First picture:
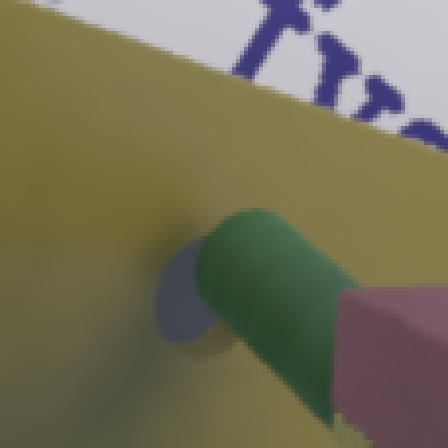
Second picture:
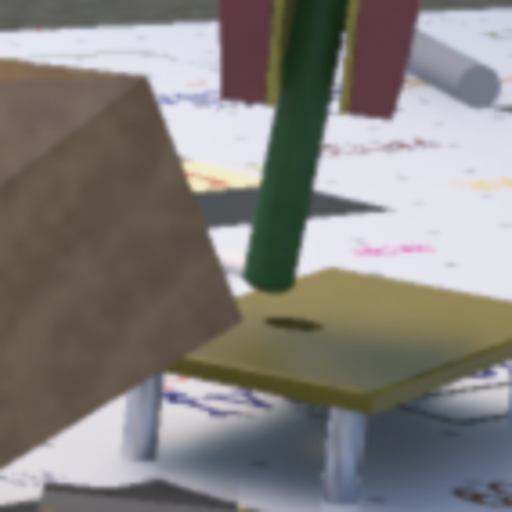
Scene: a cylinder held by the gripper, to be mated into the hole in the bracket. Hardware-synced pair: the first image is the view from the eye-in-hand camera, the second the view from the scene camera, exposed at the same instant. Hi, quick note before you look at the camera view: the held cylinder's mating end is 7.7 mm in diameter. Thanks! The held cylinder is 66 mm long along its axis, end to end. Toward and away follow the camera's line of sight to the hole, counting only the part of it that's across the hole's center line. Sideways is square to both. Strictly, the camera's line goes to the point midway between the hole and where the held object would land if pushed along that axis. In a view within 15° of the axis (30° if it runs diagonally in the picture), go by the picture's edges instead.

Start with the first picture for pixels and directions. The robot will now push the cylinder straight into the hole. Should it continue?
No. Tilt the cylinder's back end 8.0° up in the image and 2.9° away from the camera, pivoting on its tip. Move the cylinder 0.33 cm down in the image and 0.29 cm away from the camera. Then guide it straight in.
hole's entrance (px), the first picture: (208, 296)
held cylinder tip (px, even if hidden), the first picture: (242, 259)
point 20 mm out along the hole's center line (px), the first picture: (385, 405)
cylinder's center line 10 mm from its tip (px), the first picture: (313, 325)
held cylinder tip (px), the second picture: (267, 286)
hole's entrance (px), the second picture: (293, 324)
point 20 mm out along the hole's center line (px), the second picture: (308, 186)
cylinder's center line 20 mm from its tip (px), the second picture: (293, 154)
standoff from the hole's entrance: 0.51 cm
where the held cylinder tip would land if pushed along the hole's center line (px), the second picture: (263, 321)
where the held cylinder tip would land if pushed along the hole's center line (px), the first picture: (201, 236)
